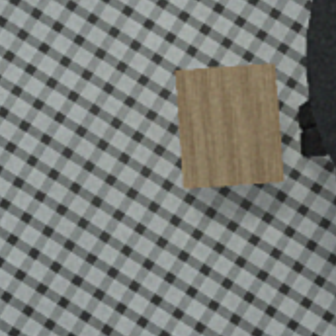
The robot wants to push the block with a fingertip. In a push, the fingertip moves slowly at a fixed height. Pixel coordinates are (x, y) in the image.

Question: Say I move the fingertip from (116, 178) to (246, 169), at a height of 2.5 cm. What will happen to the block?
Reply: It slides, and turns counterclockwise by about 45° (seen from above).
